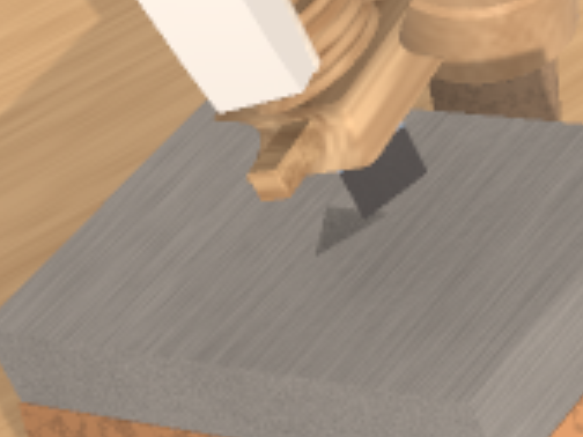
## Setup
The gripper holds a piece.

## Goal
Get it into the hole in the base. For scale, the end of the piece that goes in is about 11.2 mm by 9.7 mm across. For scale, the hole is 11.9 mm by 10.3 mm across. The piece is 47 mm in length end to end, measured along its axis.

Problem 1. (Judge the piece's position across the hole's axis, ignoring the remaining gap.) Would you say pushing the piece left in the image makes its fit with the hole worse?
No
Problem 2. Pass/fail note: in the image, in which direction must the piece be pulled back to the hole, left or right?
Left
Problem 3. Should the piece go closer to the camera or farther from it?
Farther
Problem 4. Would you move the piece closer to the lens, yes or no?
No
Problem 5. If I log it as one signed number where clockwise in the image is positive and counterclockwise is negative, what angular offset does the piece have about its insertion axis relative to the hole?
-13°
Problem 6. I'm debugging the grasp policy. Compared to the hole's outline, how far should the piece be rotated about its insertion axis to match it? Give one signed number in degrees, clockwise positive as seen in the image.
13°
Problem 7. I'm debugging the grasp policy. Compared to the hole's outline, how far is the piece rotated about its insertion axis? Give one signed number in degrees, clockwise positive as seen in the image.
-13°
